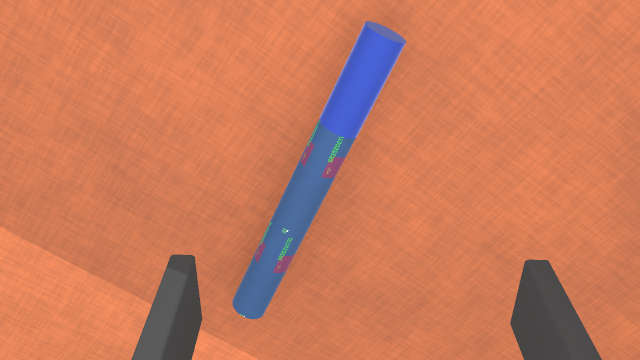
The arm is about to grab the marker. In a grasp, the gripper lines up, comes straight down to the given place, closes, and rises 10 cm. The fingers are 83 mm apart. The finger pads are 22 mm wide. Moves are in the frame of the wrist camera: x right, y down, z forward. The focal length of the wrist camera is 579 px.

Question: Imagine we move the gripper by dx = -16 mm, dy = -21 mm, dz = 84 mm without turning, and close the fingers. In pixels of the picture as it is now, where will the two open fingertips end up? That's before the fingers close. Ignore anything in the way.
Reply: (201, 197) and (406, 200)

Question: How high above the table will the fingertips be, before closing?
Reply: 12 mm

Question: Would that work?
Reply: No.
